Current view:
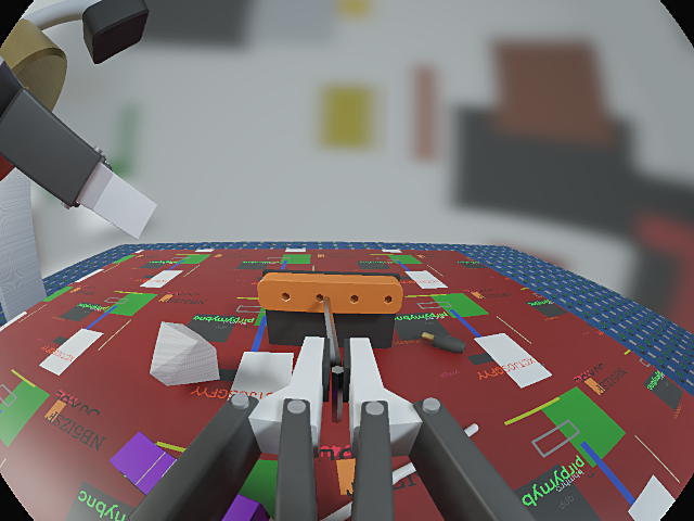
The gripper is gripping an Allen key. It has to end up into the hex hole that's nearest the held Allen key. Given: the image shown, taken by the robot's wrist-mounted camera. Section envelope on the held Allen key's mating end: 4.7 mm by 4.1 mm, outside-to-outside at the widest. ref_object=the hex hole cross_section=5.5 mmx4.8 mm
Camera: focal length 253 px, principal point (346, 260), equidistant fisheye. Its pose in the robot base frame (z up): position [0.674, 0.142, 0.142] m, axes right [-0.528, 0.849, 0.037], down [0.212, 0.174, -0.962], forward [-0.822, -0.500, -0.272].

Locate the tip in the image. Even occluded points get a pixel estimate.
(326, 299)

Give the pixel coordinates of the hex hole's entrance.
(319, 298)

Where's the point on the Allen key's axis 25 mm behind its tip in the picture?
(328, 317)

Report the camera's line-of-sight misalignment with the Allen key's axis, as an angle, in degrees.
22

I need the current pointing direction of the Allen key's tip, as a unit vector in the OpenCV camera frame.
[-0.13, -0.23, 0.96]

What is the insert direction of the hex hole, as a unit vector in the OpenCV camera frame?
[-0.02, -0.27, 0.96]

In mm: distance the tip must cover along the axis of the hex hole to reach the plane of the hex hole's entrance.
5 mm

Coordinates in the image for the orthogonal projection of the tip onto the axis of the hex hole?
(318, 302)

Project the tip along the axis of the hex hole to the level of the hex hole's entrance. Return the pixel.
(326, 295)

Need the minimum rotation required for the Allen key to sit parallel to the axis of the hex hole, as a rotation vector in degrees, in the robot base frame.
[-1, 2, -6]

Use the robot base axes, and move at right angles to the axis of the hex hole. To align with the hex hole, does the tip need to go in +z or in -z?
-z

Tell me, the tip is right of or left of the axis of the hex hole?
Right

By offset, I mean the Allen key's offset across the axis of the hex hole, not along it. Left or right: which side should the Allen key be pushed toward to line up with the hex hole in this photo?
left

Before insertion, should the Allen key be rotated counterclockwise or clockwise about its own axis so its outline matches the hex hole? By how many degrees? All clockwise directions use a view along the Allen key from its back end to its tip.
Hard to tell from this view: probably between 27° clockwise and 11° counterclockwise. I'd look again from closer, or from another side.

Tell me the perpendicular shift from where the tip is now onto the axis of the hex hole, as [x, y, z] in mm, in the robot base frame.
[2.5, -3.8, -2.1]

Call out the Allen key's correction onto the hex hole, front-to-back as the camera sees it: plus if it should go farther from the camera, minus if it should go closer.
+3 mm

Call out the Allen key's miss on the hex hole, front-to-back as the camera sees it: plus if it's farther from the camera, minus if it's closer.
-3 mm

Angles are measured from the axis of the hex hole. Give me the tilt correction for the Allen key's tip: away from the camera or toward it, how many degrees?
Toward the camera, 3°

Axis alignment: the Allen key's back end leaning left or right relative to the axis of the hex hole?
Right

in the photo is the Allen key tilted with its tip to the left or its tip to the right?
left

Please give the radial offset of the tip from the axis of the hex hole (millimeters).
5
